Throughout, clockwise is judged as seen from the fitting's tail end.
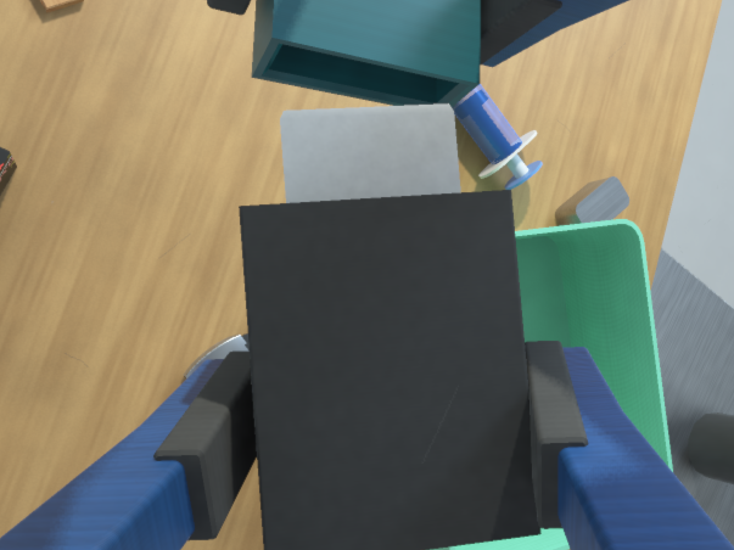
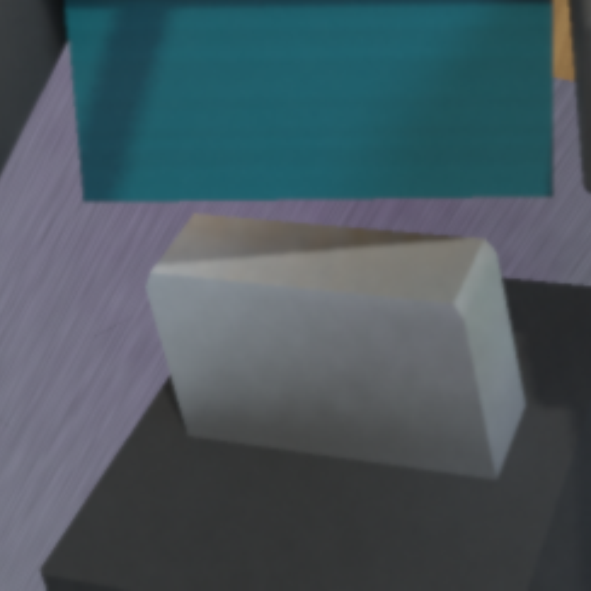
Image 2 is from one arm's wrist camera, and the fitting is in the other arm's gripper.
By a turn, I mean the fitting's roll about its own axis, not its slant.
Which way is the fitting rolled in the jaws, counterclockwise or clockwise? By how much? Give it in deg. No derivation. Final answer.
Clockwise, 9°
